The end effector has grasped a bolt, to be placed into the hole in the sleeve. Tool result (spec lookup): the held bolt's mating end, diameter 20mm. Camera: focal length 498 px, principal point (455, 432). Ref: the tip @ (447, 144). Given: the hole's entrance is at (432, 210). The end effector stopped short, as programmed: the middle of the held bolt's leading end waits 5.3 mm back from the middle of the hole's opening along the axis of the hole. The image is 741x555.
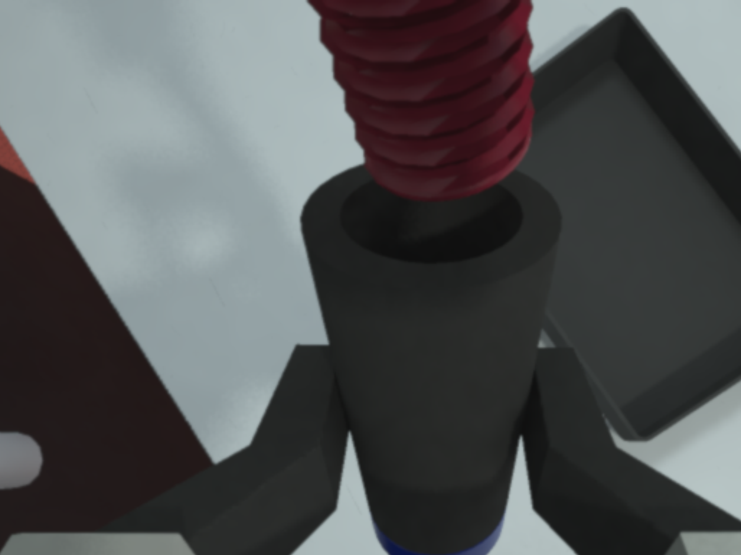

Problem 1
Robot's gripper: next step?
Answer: Swing the bolt's back end 10° right and 14° farther from the camera, pivoting on its tip. Shift the bolt 1.9 mm left and 5.1 mm closer to the camera. Then slide it straight in.

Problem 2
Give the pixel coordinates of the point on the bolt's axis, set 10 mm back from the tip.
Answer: (431, 49)

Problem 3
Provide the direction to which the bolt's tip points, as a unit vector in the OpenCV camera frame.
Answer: [0.15, 0.40, 0.90]

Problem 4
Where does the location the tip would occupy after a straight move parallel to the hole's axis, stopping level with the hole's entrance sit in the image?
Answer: (447, 189)

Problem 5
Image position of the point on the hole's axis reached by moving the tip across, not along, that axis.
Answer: (431, 164)

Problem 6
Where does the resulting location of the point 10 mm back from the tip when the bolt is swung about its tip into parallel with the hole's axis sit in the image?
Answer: (448, 37)
